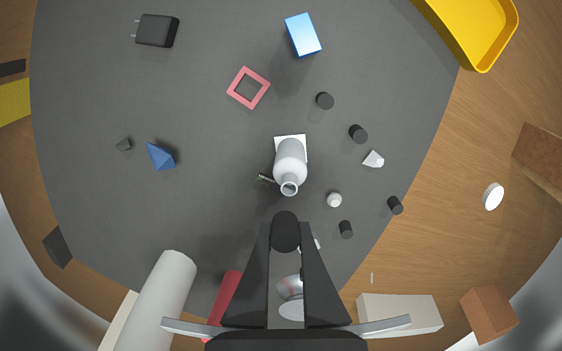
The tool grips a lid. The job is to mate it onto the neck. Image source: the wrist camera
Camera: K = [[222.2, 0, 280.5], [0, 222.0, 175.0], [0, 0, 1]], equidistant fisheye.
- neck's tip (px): (289, 189)
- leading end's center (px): (284, 221)
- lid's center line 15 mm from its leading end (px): (285, 234)
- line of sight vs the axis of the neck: 30°
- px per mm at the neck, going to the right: 1.3
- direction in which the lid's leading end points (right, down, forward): [0.01, -0.32, 0.95]
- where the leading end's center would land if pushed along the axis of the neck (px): (286, 195)
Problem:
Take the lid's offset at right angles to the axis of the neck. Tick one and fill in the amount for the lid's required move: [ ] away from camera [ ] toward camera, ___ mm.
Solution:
Toward camera, 5.7 mm
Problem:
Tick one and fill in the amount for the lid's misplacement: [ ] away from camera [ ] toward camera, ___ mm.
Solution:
Away from camera, 5.7 mm
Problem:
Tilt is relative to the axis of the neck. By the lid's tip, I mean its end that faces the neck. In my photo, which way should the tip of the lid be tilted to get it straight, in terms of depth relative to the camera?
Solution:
Toward the camera
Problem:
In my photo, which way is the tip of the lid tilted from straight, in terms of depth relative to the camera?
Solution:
Away from the camera
